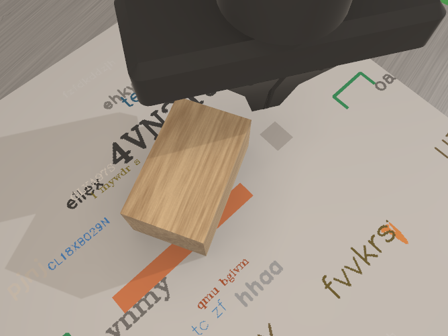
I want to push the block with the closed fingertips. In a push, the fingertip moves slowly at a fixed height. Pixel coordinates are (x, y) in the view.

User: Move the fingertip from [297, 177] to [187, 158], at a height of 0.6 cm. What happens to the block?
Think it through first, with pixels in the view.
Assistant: In the view, it goes mostly left.
The center of mass is at [191, 175]. Projected to the push's height, it's at [192, 182].
The push's line passes above the center of mass.
Pushing left, above the center of mass, turns it counterclockwise.
Answer: It slides, and turns counterclockwise by about 50° (seen from above).
